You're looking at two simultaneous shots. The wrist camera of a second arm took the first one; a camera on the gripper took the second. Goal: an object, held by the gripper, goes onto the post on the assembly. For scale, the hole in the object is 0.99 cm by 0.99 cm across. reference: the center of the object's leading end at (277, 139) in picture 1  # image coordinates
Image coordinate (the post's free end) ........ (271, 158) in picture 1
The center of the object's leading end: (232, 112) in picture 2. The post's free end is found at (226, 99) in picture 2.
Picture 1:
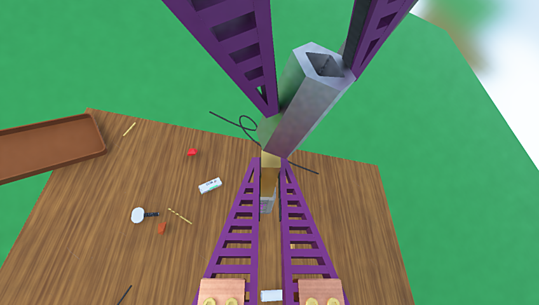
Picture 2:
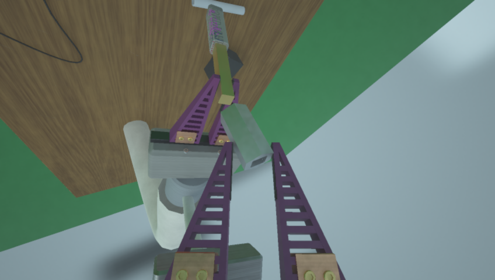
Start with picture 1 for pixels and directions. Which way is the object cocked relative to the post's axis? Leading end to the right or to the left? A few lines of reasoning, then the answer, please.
Leading end at (277, 139)
30 mm back along its center line: (311, 86)
If it were straight, that would be at (286, 89)
The difference has a component of 24.2 px to the right
At about 3.21 px/mm, that's 24.2 / 3.21 = 7.5 mm
Its rear end leans asin(7.5 / 30) = 14° that way, so its leading end points to the left
Answer: Left

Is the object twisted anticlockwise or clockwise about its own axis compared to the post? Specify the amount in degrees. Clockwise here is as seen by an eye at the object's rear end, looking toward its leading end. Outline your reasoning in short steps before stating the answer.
Across its leading end, its midline runs from (271, 121) to (284, 158)
Matched to the post, that would run from (276, 121) to (278, 158)
So it's rolled about 17° anticlockwise
Answer: 17 degrees anticlockwise

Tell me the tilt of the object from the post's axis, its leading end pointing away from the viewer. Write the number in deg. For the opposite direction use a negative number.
-8

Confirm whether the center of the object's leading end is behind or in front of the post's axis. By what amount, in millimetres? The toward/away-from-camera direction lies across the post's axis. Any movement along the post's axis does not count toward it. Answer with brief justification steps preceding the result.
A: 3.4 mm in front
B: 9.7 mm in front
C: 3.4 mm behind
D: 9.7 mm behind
Picture 1: leading end at (277, 139), post at (271, 158)
Picture 2: leading end at (232, 112), post at (226, 99)
Let g be the gap along the axis, d the offset away from picture 1's camera, and s the offset to the right in picture 1
s ≈ 1.6 mm
In picture 1 it looks 8.9 mm out along the axis: 0.43 g + 0.9 d - 0.02 s = 8.9
In picture 2 it looks 9.0 mm out along the axis: 0.76 g - 0.55 d + 0.36 s = 9.0
Solving: g = 13.6 mm, d = 3.4 mm
Answer: C
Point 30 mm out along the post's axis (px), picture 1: (276, 123)
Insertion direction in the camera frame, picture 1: [-0.03, 0.43, 0.90]
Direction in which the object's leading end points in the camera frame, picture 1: [-0.30, 0.49, 0.82]
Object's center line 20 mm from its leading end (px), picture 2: (245, 136)
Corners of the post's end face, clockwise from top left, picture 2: (221, 94), (234, 96), (230, 105), (217, 103)
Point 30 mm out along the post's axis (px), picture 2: (231, 136)
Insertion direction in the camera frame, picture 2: [-0.15, -0.88, 0.46]
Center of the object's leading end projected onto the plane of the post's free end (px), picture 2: (230, 97)
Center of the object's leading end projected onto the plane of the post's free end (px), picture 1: (275, 152)

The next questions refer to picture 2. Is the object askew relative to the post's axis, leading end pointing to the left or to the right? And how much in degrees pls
16 degrees left

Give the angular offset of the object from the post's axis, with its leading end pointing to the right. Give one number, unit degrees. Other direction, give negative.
-16
